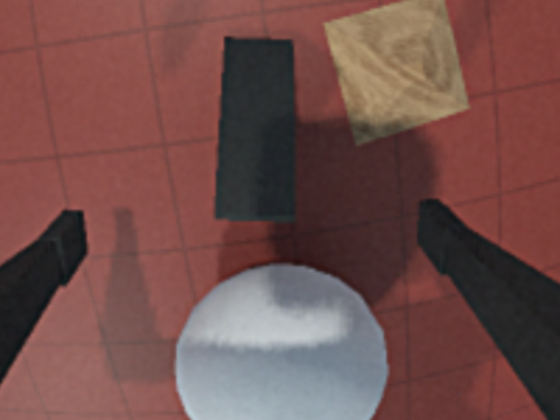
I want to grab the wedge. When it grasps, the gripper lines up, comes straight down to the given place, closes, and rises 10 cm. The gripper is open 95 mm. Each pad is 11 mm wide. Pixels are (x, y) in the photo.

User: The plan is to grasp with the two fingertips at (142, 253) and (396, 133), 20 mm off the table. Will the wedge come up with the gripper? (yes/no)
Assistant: no
